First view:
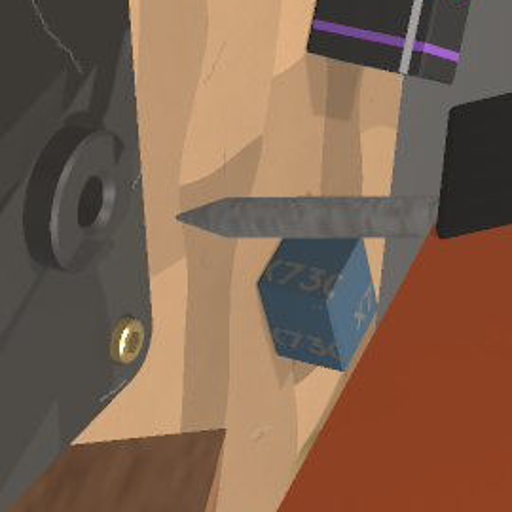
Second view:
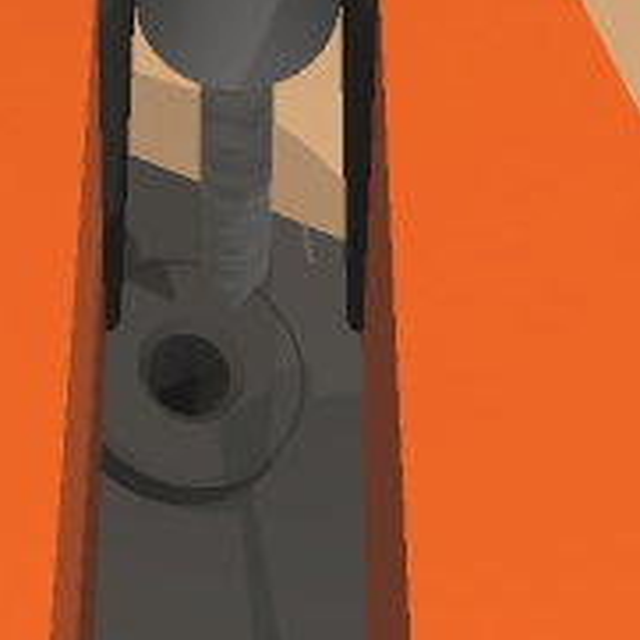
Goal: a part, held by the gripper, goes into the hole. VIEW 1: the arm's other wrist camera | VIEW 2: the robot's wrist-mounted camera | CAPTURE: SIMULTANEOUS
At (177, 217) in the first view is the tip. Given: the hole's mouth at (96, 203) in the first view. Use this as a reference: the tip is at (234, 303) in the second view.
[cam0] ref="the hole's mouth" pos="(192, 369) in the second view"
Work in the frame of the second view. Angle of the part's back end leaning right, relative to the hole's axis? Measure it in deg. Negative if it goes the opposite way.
-16

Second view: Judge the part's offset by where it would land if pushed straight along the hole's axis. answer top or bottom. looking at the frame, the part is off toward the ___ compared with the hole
top

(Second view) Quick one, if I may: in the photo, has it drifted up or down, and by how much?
Up, 1 mm

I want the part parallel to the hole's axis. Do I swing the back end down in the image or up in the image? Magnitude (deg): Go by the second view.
Down, 1°

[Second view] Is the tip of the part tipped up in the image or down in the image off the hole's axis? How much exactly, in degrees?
Down, 1°

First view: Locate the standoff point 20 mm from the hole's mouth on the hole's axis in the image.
(312, 255)

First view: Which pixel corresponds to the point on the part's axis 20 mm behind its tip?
(382, 217)

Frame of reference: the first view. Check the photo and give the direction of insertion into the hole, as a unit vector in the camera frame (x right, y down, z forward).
[-0.95, -0.22, 0.21]

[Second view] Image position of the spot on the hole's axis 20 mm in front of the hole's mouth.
(308, 212)

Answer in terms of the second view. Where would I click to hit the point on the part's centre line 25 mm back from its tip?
(237, 64)

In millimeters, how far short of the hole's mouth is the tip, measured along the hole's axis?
7 mm

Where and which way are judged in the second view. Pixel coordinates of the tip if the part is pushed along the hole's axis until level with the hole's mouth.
(194, 358)

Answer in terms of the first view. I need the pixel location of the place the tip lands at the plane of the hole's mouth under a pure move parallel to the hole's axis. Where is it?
(100, 199)
